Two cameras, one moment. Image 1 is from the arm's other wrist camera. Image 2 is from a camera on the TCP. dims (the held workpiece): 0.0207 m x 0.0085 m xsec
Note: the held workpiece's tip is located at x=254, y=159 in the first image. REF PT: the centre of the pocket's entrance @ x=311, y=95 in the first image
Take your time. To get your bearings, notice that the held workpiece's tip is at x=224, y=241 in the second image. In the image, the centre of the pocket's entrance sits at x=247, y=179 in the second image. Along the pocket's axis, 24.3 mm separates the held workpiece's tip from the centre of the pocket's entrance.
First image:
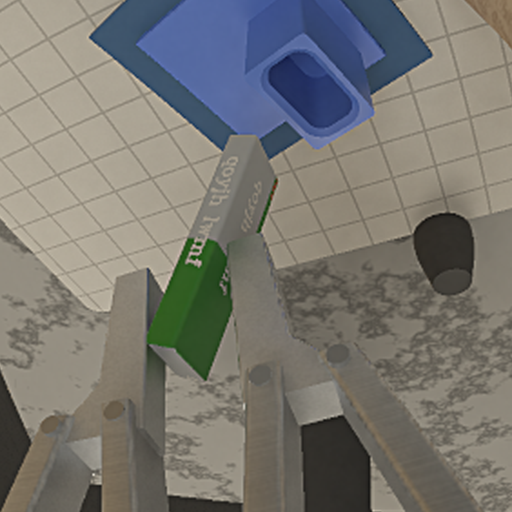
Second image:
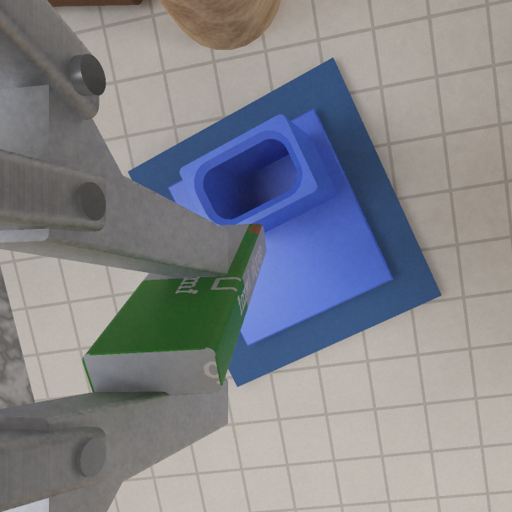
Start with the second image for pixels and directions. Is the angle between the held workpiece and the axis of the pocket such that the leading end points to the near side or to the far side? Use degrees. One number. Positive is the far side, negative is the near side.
10
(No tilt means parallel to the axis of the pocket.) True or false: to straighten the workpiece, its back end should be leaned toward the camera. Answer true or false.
false
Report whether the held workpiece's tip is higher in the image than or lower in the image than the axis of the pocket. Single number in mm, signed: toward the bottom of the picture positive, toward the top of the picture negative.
17.1
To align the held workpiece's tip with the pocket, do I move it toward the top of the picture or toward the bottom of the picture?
up
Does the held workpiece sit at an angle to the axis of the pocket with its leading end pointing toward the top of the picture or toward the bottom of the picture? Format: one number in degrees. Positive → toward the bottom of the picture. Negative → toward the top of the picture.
-17
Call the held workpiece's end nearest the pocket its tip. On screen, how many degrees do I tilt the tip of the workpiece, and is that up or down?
17°, down
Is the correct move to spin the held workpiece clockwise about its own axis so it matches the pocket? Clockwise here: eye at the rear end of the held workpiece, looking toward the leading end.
no
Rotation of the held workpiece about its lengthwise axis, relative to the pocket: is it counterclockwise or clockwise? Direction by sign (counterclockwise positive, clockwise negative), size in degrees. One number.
-24
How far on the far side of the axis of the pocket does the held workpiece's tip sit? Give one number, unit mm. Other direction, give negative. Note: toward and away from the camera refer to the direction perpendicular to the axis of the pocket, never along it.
-2.9
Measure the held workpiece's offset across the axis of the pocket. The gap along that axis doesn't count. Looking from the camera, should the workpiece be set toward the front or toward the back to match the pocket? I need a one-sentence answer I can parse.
It should be set toward the back.
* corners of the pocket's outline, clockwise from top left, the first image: x=260, y=78, x=302, y=48, x=359, y=111, x=318, y=137
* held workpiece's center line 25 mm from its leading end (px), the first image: x=226, y=233
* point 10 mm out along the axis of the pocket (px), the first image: x=312, y=113
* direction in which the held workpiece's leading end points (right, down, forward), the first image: [0.36, -0.85, 0.39]
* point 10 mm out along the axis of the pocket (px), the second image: x=235, y=176
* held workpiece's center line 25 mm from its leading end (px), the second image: x=203, y=280
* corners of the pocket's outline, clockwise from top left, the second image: x=194, y=175, x=277, y=131, x=301, y=182, x=219, y=225
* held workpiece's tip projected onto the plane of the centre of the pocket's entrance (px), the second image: x=253, y=238
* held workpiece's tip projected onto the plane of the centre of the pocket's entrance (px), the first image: x=257, y=109
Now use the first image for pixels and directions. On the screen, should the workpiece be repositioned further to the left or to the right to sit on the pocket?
It should be repositioned further to the right.
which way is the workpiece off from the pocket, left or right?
left
